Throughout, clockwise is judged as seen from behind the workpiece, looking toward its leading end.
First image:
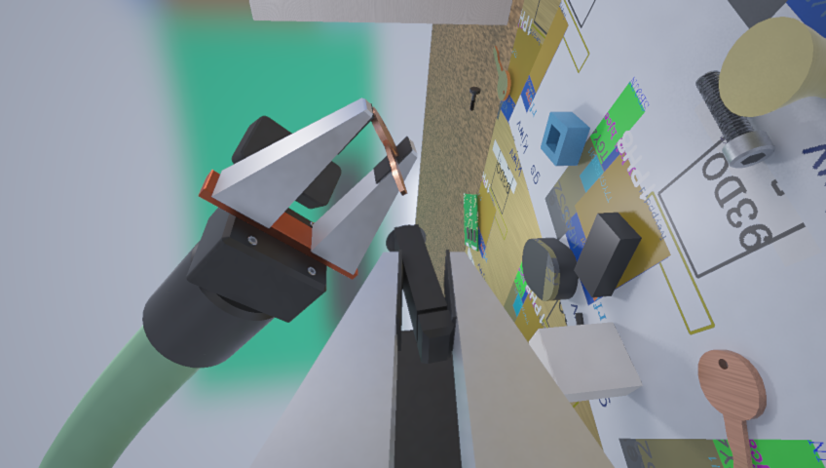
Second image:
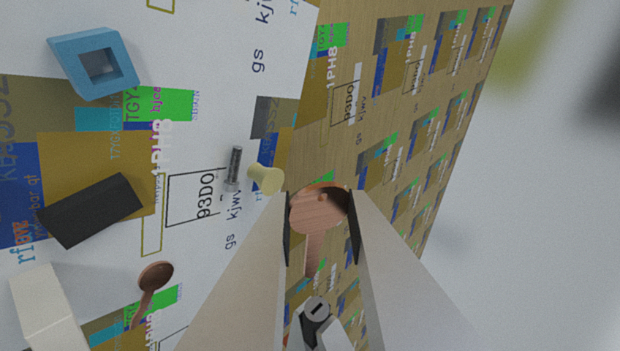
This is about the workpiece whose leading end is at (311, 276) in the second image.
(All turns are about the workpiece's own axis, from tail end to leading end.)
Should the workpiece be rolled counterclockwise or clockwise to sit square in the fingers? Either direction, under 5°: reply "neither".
Clockwise

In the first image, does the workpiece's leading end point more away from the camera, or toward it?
Toward
